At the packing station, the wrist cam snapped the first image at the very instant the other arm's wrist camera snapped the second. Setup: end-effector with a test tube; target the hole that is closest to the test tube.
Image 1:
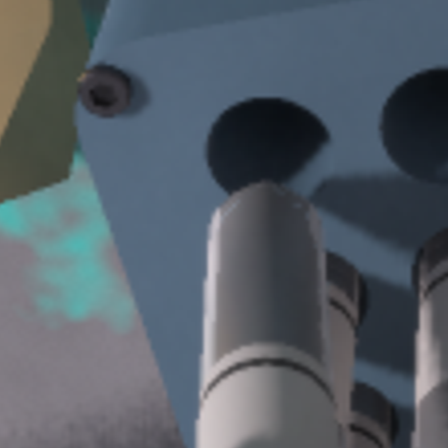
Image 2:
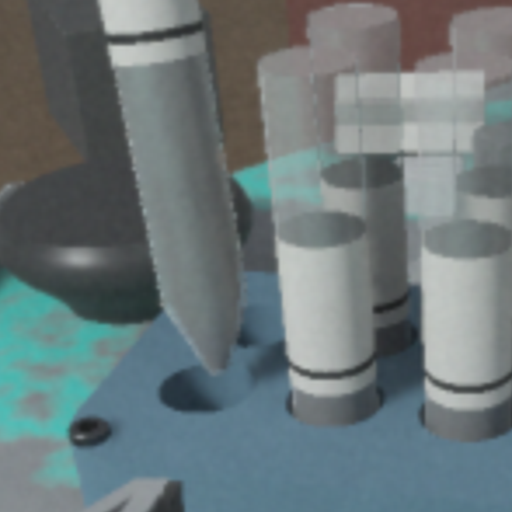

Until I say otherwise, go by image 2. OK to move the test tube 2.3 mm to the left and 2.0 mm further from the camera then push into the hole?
Not yet. Swing the test tube's back end 3 deg to the right and 9 deg nearer to the camera, pivoting on its leading end. Then make that move, and guide it straight in.
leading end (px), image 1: (265, 193)
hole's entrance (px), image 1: (270, 155)
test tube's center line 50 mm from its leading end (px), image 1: (267, 412)
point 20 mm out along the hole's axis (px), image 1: (253, 248)
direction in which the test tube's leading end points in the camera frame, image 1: [0.00, -0.57, 0.82]
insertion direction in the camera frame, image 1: [0.10, -0.67, 0.73]
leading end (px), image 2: (219, 371)
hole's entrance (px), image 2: (207, 387)
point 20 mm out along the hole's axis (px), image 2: (190, 274)
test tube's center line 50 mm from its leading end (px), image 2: (156, 42)
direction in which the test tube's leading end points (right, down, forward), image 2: [0.12, 0.88, 0.46]
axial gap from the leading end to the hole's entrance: 3.8 mm
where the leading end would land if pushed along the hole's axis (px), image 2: (222, 392)
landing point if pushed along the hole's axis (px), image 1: (268, 176)
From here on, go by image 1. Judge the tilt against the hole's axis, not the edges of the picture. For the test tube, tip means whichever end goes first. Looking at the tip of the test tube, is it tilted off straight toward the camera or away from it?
Away
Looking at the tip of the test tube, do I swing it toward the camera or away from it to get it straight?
Toward
